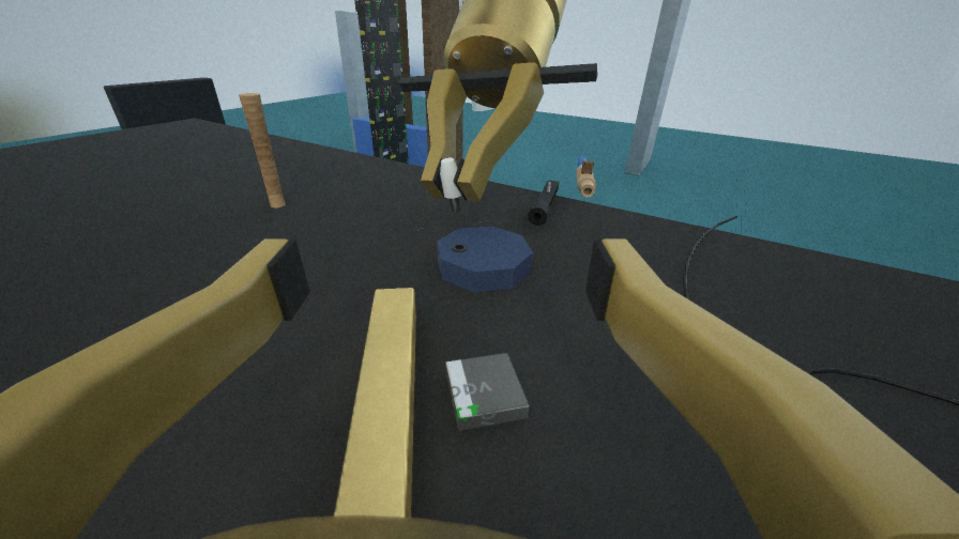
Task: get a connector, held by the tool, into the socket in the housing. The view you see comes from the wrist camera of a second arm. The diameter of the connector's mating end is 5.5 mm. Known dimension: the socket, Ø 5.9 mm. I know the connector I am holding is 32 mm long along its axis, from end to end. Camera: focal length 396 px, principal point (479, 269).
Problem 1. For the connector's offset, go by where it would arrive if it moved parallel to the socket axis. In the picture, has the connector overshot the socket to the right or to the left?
It has overshot to the left.
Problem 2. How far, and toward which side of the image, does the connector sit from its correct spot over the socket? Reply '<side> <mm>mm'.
left 2mm
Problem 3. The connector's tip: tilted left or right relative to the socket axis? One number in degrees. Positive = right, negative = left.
+9
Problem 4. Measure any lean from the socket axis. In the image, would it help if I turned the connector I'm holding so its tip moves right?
No
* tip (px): (456, 211)
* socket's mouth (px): (459, 247)
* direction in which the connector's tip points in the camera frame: [0.12, 0.82, 0.56]
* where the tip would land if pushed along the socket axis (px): (456, 248)
